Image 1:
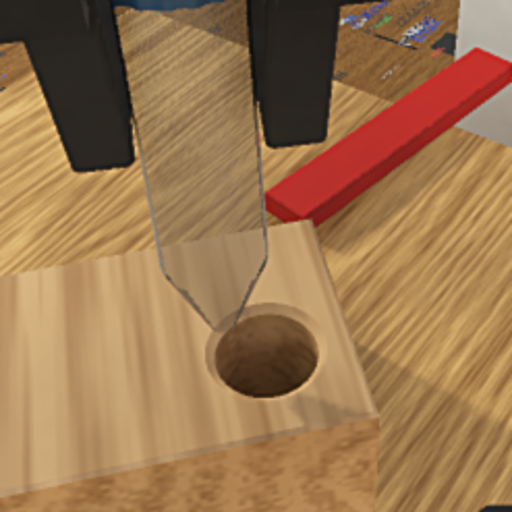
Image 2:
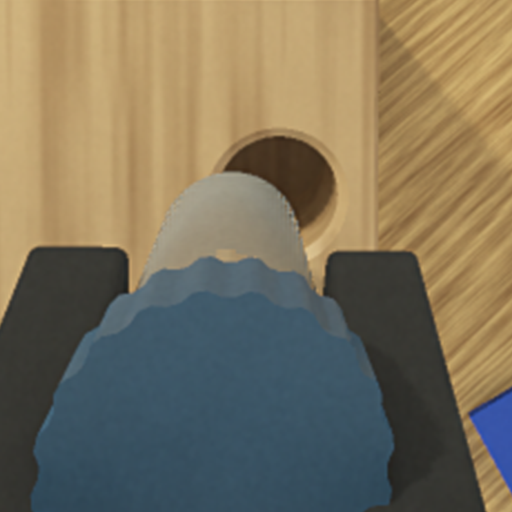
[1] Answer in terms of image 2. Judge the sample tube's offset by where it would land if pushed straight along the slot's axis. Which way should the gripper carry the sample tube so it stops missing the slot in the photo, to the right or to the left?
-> It should carry it to the right.

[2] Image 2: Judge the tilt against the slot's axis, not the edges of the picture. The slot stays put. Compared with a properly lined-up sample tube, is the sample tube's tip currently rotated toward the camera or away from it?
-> The tip is rotated 4.0° away from the camera.

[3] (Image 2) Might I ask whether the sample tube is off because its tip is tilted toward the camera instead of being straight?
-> No
